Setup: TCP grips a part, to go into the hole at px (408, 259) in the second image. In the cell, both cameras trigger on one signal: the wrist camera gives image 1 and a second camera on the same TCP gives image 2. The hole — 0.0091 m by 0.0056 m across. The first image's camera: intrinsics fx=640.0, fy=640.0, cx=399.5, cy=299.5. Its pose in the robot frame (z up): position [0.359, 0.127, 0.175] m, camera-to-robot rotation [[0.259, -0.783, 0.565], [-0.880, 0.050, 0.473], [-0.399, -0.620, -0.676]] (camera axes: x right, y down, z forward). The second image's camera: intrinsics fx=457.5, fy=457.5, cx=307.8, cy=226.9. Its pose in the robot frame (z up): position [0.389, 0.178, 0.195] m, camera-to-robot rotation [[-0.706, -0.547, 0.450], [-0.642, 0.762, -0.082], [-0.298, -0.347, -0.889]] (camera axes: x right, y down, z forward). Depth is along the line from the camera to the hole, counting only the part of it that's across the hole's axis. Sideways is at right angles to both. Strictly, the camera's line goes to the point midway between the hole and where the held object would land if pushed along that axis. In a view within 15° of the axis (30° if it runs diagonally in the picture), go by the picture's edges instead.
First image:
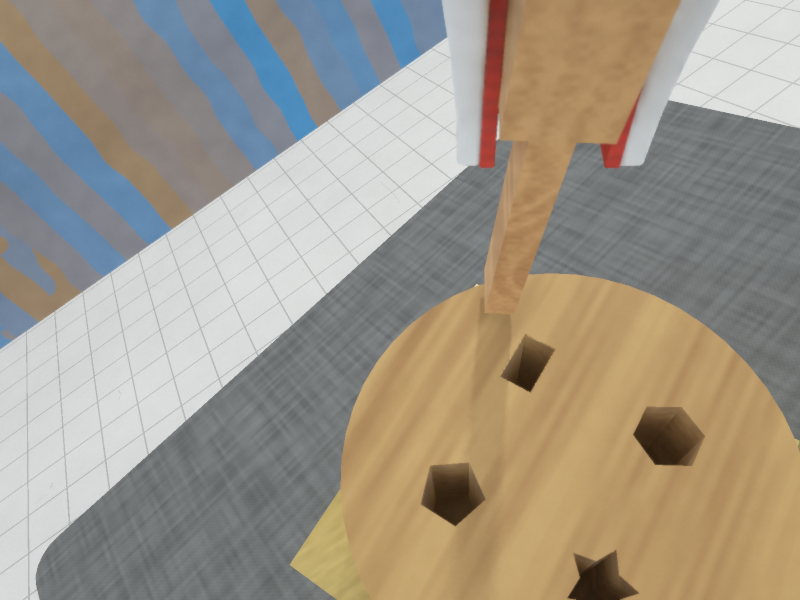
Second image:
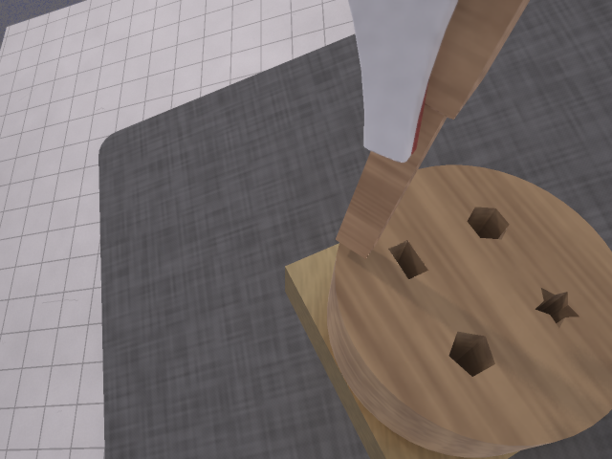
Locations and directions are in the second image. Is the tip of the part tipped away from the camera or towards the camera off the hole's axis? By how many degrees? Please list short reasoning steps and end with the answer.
If it were straight, the part would be seen about 31° from end-on
It's seen about 34° from end-on
Its tail end leans 34 - 31 = 3° away from the camera, so its tip points towards the camera
Answer: 3 deg towards
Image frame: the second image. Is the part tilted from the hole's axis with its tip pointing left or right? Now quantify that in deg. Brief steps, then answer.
Tip at (355, 242)
50 mm back along its center line: (436, 73)
If it were straight, that would be at (399, 73)
The difference has a component of 33.8 px right
At about 6.8 px/mm, that's 33.8 / 6.8 = 5.0 mm
Its tail end leans asin(5.0 / 50) = 6° that way, so its tip points left
Answer: 6 deg left
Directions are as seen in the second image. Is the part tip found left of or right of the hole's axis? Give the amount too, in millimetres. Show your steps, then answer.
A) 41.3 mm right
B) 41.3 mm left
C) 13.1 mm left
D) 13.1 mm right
Tip at (355, 242), hole at (408, 259)
Gap along the axis ≈ 2.7 mm
Pushed straight in, it lands at (354, 247)
Its miss has a component of 54.7 px left
Scale that way ≈ 4.16 px/mm
Offset = 54.7 / 4.16 = 13.1 mm
Answer: C
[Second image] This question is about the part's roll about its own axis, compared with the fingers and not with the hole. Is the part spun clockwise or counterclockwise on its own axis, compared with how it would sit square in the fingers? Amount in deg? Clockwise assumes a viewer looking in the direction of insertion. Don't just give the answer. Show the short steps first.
Across its tip, its midline runs from (340, 232) to (370, 251)
Square in the fingers, that would run from (340, 232) to (370, 251)
So it's rolled about 0°
Answer: 0 deg
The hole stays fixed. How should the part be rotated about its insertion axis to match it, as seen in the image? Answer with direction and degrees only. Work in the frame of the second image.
clockwise 29 degrees
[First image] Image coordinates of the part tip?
(499, 291)
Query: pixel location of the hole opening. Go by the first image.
(527, 362)
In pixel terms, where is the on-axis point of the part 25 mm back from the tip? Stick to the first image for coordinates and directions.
(520, 216)
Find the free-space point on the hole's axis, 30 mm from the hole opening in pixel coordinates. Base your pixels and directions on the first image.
(546, 268)
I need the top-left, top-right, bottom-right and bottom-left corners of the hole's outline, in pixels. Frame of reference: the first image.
(525, 334), (555, 349), (530, 392), (500, 376)
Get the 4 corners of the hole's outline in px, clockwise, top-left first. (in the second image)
(388, 248), (407, 240), (428, 270), (408, 279)
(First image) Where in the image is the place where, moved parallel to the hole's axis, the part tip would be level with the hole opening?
(498, 298)
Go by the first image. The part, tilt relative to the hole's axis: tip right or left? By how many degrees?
5 deg left
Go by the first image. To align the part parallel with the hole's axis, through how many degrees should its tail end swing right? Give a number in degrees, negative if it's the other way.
-5
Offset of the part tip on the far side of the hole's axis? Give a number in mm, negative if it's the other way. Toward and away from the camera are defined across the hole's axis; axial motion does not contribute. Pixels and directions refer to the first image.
11.6
